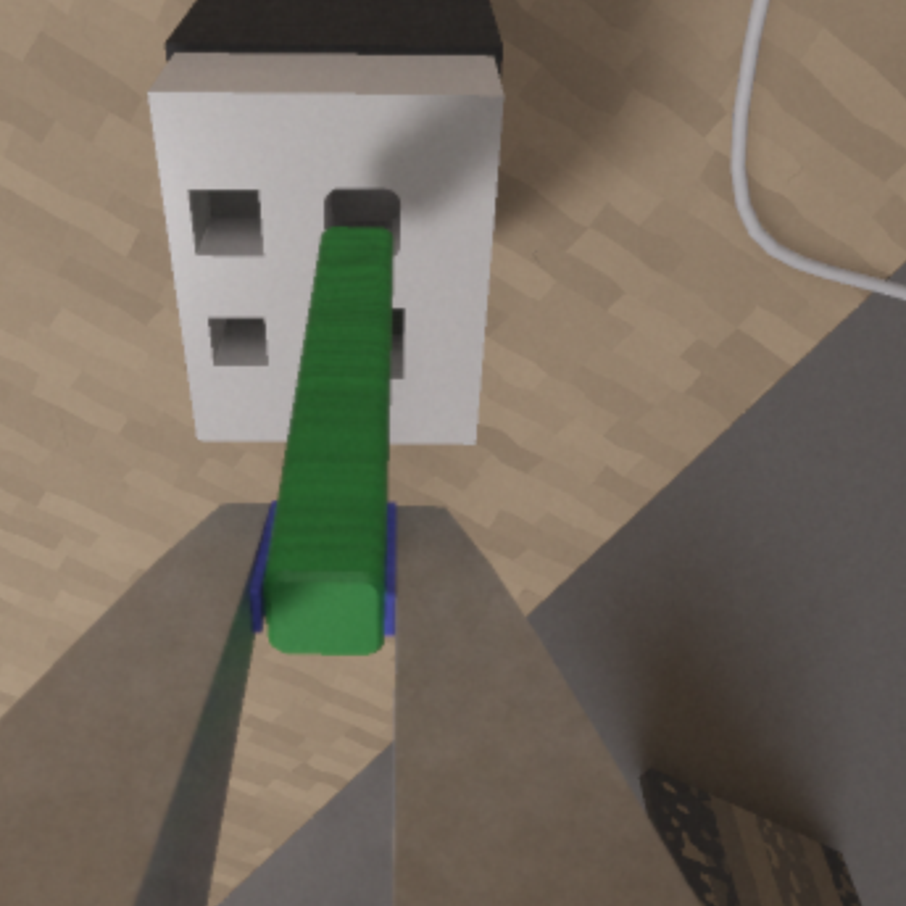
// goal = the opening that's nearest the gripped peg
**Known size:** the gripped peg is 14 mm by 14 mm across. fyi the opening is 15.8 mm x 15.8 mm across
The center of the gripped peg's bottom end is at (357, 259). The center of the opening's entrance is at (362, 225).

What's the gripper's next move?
It's lined up and straight, so slide it straight in.
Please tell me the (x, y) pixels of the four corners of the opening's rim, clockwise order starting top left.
(323, 187), (401, 188), (400, 261), (325, 260)
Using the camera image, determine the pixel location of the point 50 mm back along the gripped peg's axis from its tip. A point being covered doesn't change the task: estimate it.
(344, 405)
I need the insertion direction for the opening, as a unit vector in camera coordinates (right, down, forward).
[0.02, -0.62, 0.78]
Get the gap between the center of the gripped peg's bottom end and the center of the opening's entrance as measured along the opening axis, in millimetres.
16.9 mm
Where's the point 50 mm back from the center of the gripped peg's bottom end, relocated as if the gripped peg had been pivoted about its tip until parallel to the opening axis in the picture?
(344, 405)
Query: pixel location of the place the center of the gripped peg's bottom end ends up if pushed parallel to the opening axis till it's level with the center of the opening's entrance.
(360, 223)
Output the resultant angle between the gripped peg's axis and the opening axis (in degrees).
0°
